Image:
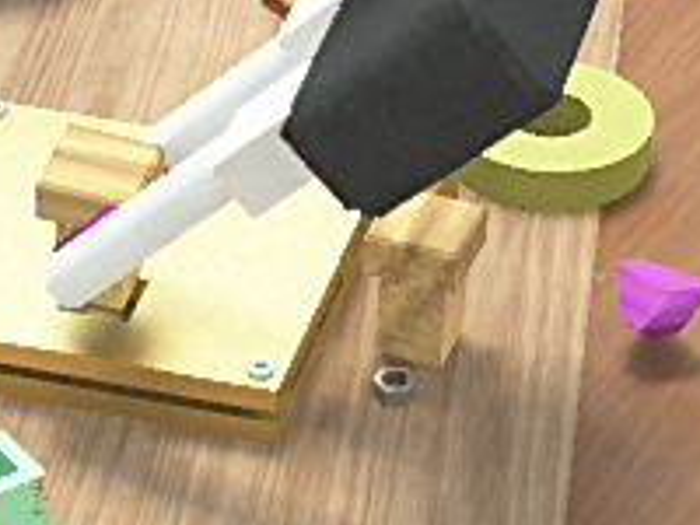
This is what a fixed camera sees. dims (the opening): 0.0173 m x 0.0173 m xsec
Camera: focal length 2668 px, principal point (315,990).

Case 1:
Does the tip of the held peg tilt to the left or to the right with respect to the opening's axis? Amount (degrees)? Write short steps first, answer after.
Tip at (99,282)
30 mm back along its center line: (100,180)
If it were straight, that would be at (93,170)
The difference has a component of 6.4 px to the right
At about 4.34 px/mm, that's 6.4 / 4.34 = 1.5 mm
Its top leans asin(1.5 / 30) = 3° that way, so its tip points to the left
Answer: 3 deg left
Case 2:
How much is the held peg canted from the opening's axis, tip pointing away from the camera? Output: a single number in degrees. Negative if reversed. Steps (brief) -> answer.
Tip at (99,282)
30 mm back along its center line: (100,180)
If it were straight, that would be at (93,170)
The difference has a component of 9.0 px nearer to the camera
At about 2.39 px/mm, that's 9.0 / 2.39 = 3.8 mm
Its top leans asin(3.8 / 30) = 7° that way, so its tip points further from the camera
Answer: 7
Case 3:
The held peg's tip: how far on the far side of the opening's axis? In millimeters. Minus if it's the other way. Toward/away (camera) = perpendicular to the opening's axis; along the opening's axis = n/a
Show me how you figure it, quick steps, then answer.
Tip at (99,282), opening at (102,294)
Gap along the axis ≈ 6.4 mm
Pushed straight in, it lands at (100,304)
Its miss has a component of 10.5 px nearer to the camera
Scale that way ≈ 2.41 px/mm
Offset = 10.5 / 2.41 = 4.4 mm
Answer: -4.4
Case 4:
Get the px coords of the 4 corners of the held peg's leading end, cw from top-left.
(79,254), (139,269), (119,310), (58,294)
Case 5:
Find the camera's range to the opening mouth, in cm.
67.1 cm
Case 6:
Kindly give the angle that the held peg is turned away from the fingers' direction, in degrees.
42
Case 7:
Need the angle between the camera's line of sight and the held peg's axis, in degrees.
49
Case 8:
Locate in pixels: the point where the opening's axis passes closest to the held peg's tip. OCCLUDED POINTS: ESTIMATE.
(101,271)
